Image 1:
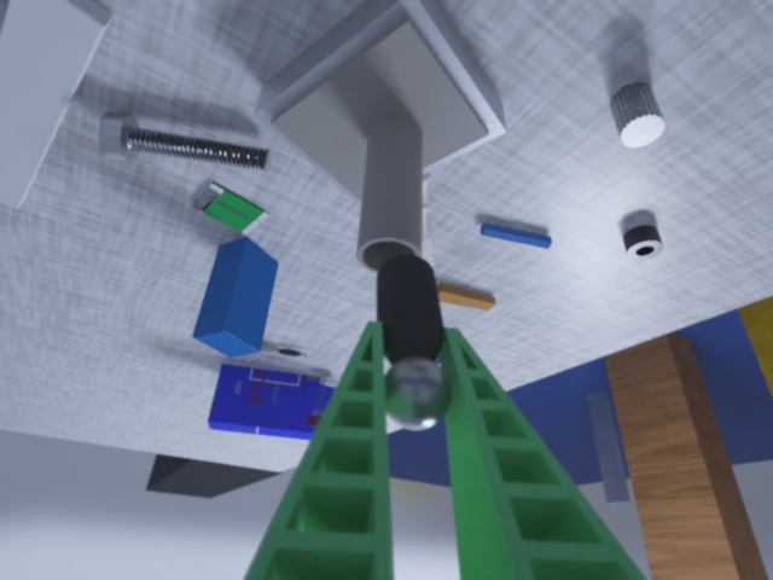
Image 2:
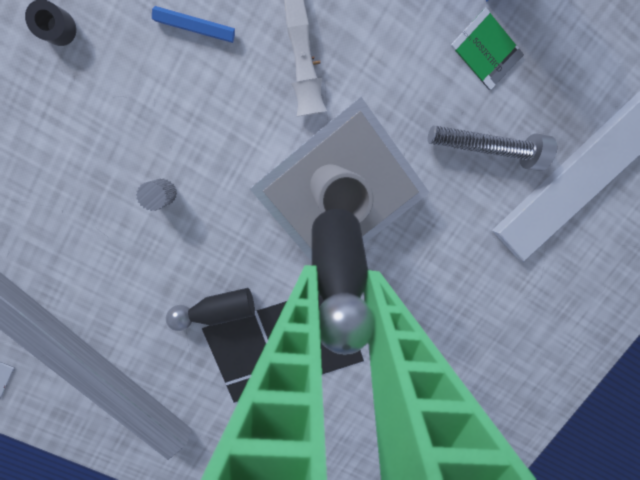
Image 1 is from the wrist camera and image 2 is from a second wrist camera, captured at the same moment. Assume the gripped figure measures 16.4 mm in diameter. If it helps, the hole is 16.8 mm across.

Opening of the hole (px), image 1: (389, 257)
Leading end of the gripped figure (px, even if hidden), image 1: (405, 278)
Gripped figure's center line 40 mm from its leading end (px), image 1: (415, 387)
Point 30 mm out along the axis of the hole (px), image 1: (384, 347)
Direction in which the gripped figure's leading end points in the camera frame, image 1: [-0.02, -0.59, 0.81]
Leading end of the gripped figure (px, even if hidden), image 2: (336, 228)
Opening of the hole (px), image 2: (346, 200)
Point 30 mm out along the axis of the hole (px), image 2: (361, 215)
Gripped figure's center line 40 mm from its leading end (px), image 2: (344, 319)
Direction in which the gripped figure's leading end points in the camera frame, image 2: [-0.02, -0.59, 0.81]
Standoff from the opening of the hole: 12 mm
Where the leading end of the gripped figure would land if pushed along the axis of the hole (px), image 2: (332, 221)
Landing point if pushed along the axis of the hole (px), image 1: (406, 243)
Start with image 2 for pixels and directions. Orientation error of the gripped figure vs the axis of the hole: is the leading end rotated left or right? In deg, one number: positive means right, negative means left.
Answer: +3
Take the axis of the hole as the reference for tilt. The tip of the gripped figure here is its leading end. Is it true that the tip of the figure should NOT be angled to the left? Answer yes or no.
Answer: no
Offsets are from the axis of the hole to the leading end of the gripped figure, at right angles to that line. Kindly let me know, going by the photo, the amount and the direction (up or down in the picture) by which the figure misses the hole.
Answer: Down, 8 mm
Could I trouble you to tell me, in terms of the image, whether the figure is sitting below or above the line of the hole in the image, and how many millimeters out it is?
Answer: Below, 8 mm
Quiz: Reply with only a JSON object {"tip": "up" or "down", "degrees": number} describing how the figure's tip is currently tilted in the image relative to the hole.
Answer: {"tip": "up", "degrees": 22}
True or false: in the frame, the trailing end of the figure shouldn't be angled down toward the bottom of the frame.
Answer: True
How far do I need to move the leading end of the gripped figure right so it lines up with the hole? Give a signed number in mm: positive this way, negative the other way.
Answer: +5
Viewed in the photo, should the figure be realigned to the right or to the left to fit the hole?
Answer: Right
